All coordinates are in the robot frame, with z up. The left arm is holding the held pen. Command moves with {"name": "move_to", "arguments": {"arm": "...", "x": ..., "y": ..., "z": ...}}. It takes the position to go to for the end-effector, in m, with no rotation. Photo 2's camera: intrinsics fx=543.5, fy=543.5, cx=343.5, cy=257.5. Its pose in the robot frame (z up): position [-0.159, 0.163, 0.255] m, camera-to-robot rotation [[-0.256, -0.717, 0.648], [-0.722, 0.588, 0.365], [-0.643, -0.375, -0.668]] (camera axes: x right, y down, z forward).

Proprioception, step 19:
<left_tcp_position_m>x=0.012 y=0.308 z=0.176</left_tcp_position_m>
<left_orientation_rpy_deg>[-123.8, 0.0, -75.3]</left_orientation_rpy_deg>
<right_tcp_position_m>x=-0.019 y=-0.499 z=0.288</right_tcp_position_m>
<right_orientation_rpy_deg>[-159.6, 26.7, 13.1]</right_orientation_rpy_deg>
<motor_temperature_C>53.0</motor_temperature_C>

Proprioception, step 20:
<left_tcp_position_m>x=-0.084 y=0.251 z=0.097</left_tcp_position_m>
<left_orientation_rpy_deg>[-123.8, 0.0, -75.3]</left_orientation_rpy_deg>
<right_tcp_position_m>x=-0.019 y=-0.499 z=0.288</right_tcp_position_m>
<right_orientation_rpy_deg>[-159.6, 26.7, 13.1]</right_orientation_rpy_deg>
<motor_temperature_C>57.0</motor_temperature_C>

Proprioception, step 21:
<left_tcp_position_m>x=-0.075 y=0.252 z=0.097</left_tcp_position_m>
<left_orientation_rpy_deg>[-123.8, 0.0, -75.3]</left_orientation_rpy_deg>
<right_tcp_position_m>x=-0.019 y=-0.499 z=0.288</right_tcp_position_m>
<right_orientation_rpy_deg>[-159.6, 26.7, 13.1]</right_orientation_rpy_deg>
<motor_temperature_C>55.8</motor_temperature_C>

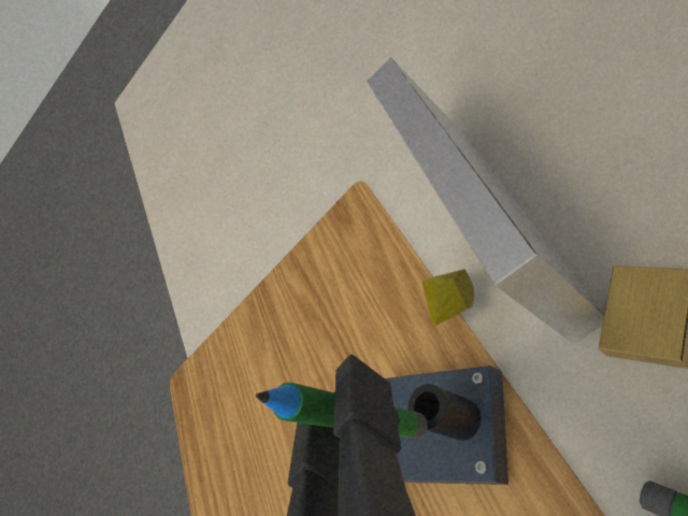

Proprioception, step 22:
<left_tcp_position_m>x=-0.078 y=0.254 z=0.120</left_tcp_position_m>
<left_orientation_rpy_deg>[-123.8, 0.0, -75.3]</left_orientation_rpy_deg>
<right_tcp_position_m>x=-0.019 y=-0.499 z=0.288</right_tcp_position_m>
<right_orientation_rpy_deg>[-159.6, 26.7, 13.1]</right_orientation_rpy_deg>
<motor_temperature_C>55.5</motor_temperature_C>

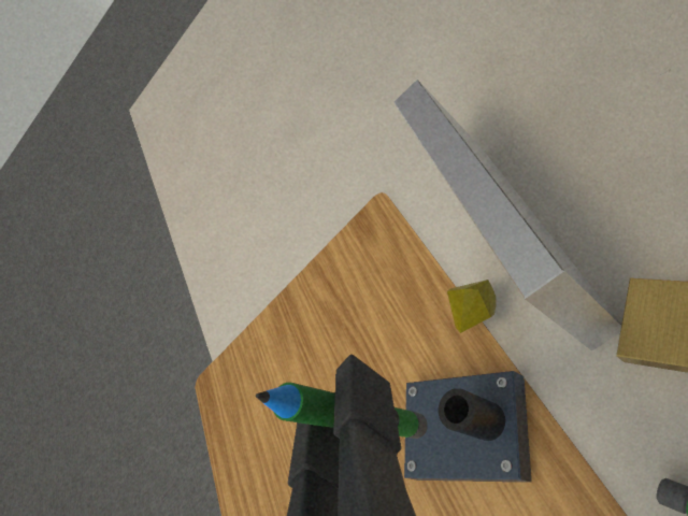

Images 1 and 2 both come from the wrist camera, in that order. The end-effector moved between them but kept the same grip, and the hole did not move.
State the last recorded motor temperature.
55.5 C
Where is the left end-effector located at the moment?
x=-0.078 y=0.254 z=0.120
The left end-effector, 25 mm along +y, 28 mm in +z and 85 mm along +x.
{"name": "move_to", "arguments": {"arm": "left", "x": 0.007, "y": 0.279, "z": 0.148}}
